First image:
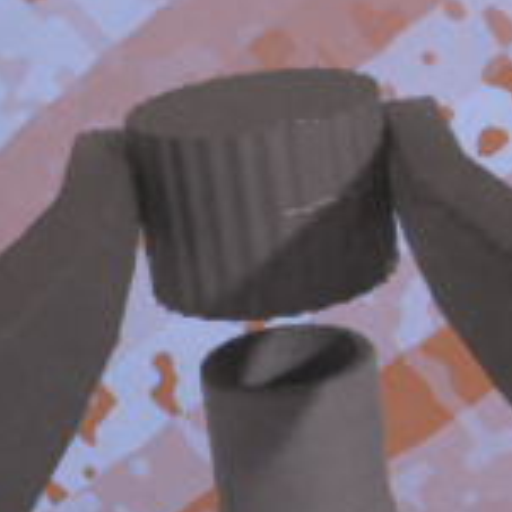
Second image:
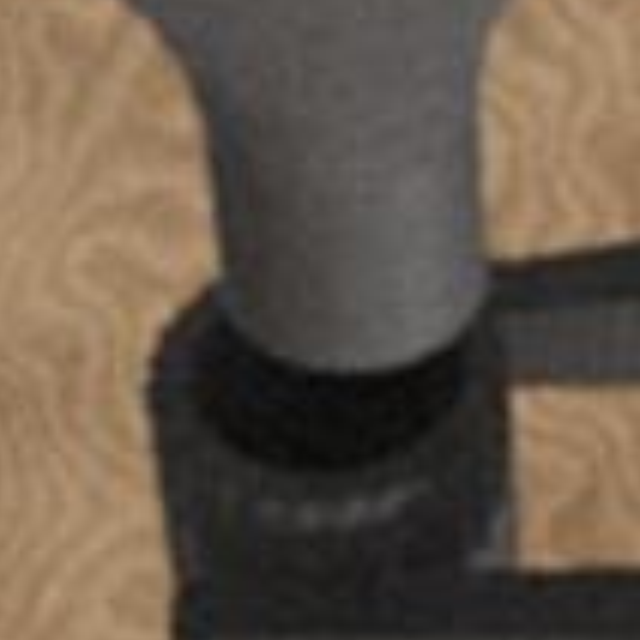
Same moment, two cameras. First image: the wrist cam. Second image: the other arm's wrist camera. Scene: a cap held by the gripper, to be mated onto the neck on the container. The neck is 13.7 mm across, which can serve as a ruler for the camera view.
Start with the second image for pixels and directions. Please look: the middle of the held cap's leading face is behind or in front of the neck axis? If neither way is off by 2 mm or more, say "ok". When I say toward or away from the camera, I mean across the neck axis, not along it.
ok
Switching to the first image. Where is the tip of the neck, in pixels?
(287, 356)
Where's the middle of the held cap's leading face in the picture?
(276, 273)
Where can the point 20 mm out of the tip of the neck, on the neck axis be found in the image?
(257, 104)
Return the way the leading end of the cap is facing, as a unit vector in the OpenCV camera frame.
[0.13, 0.95, 0.29]
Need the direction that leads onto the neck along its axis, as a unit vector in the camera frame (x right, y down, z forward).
[0.10, 0.95, 0.29]
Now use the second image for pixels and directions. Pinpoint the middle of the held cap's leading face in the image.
(326, 368)
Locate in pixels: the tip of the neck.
(354, 279)
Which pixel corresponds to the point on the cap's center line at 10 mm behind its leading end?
(340, 502)
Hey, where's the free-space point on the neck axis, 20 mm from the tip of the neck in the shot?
(379, 556)
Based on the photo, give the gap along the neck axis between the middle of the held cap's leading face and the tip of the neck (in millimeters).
6 mm
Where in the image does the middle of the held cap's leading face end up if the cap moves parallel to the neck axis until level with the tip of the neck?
(317, 279)
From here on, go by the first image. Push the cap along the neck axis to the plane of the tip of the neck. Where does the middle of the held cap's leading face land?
(285, 347)
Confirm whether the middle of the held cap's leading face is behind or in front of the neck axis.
Behind
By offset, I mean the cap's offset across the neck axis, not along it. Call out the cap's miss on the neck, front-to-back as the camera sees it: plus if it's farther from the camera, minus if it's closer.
+2 mm
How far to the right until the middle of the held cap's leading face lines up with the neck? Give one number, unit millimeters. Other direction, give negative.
0
